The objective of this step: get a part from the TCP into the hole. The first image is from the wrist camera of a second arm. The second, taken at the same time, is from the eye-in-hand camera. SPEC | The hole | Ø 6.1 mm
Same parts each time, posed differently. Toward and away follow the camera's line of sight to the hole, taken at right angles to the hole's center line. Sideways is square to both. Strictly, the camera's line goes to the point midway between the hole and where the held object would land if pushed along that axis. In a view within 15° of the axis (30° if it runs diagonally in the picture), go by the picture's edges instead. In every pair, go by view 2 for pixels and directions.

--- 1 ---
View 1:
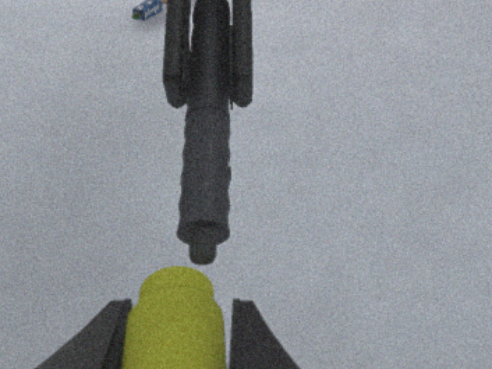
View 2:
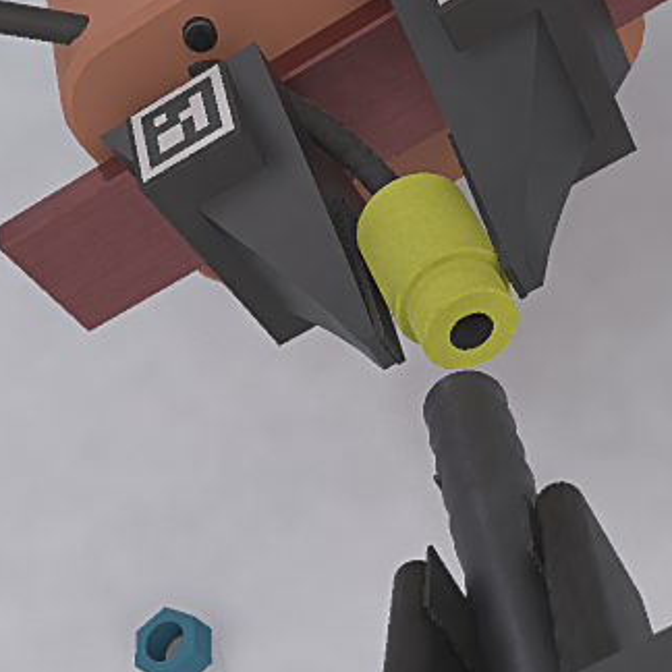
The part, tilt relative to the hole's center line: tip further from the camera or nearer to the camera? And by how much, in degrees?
further, 19 deg

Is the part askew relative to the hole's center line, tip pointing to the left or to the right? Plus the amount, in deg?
right, 5 deg

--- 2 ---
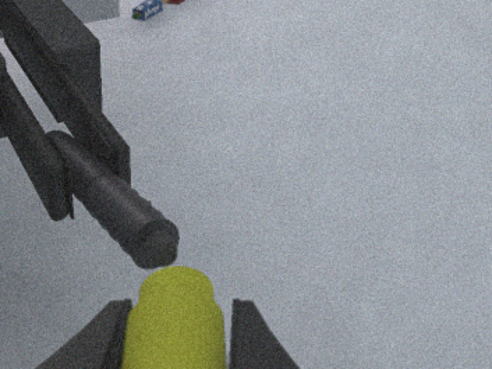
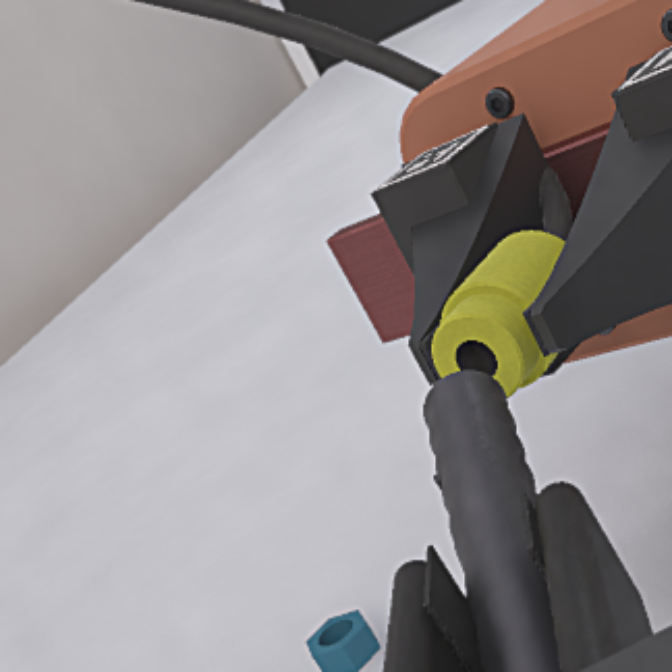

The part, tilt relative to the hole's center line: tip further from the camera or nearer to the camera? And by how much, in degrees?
further, 21 deg

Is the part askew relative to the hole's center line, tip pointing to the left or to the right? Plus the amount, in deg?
left, 24 deg

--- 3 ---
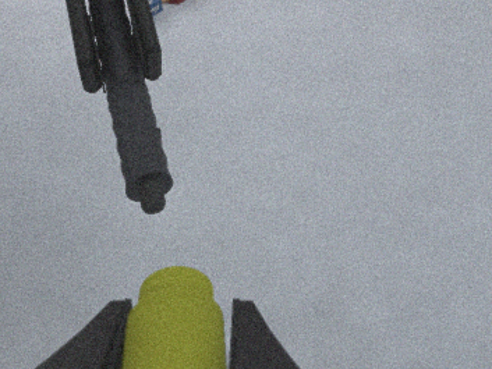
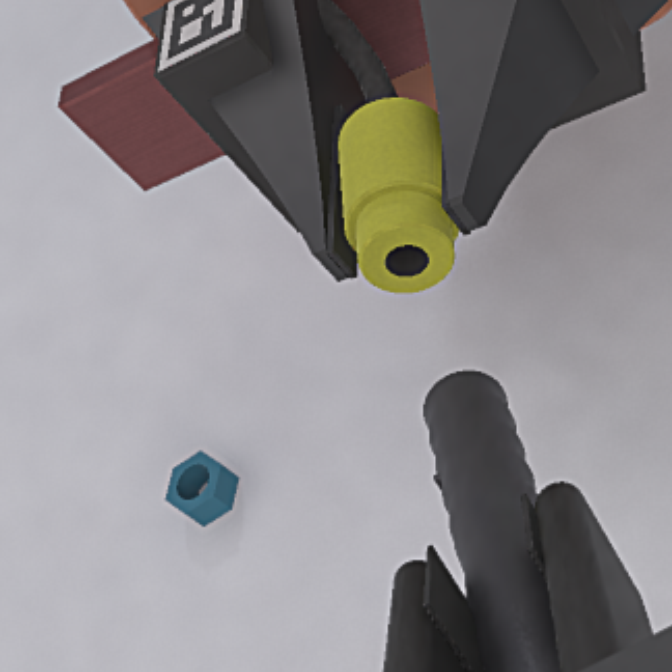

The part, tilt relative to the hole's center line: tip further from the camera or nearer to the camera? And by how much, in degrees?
further, 22 deg

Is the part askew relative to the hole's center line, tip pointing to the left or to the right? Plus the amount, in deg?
left, 4 deg

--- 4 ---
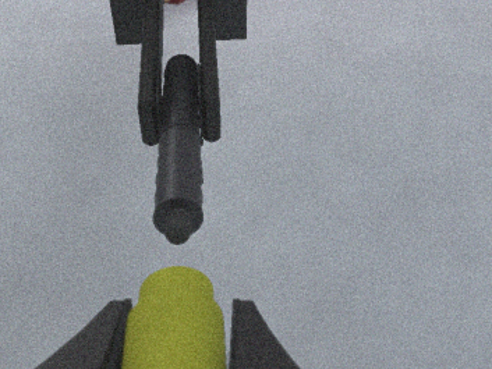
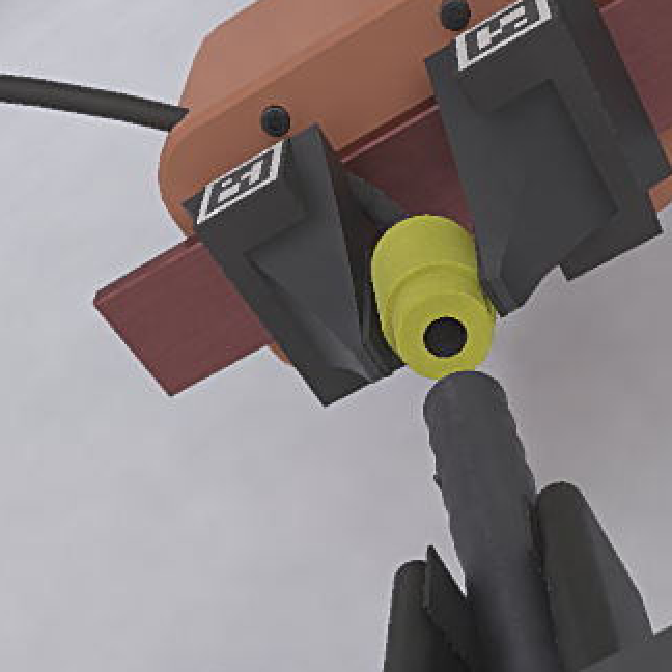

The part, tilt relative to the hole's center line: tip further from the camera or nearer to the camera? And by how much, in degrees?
0 deg

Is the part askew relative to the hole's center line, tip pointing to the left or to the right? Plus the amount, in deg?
0 deg
